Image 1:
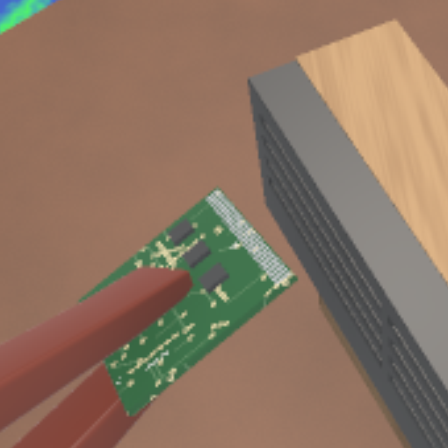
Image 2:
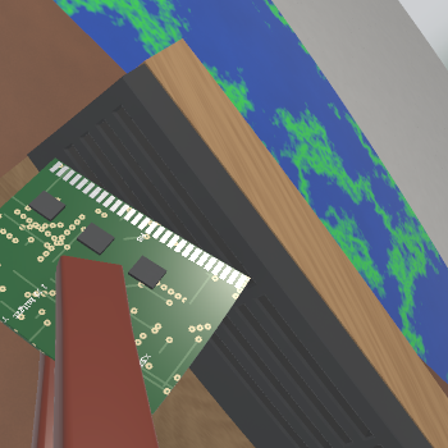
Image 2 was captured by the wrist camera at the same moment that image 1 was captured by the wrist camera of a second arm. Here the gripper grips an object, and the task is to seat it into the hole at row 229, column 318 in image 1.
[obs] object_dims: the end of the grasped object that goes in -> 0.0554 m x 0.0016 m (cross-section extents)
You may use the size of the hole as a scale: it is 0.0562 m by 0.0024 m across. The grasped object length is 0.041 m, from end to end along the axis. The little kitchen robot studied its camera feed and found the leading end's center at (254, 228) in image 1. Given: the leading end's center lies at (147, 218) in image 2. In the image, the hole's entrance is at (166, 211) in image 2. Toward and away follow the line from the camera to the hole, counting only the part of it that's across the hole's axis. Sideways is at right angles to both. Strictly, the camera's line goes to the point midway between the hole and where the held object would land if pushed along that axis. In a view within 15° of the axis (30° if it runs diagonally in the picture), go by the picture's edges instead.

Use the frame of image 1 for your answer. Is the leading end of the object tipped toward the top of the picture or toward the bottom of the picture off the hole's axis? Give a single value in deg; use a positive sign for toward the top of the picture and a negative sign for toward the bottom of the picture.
17
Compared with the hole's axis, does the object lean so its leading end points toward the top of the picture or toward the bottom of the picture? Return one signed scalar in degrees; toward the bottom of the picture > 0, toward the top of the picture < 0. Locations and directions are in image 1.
-17
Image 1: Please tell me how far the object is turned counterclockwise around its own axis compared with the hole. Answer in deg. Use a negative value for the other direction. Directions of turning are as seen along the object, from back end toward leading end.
29
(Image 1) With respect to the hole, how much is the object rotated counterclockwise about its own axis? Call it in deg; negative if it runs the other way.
29
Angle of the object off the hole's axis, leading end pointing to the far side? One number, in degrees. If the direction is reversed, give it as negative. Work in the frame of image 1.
-10
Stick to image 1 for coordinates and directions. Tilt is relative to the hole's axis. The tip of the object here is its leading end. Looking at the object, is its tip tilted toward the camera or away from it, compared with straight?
toward
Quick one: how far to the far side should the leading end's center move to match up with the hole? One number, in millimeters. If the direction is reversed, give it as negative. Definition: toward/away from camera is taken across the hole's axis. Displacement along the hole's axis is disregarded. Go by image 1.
1.8
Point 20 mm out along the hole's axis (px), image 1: (232, 264)
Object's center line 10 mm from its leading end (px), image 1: (217, 259)
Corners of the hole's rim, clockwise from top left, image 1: (263, 137), (379, 323), (379, 329), (264, 144)
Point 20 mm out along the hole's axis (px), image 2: (128, 250)
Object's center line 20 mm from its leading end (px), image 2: (95, 277)
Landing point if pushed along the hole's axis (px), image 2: (171, 194)
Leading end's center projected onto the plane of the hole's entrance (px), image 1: (311, 205)
